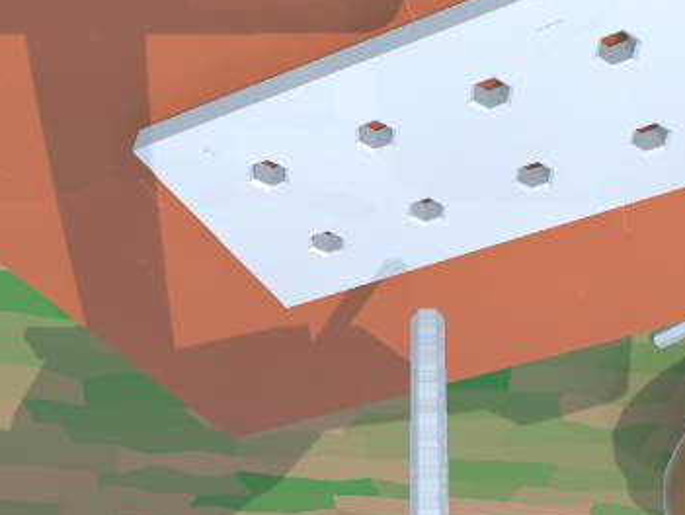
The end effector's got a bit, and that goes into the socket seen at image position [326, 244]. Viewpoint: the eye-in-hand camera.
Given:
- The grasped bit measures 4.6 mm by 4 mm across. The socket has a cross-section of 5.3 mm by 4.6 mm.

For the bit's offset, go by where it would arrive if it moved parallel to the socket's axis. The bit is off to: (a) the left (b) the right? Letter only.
b

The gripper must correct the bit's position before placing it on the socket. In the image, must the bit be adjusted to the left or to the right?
To the left

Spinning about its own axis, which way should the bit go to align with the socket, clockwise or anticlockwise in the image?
It should go anticlockwise.

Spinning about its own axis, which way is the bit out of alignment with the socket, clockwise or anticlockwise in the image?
It's out clockwise.

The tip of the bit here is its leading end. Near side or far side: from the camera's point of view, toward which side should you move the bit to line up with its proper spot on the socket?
Far side

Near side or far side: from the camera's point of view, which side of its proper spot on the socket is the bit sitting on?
Near side
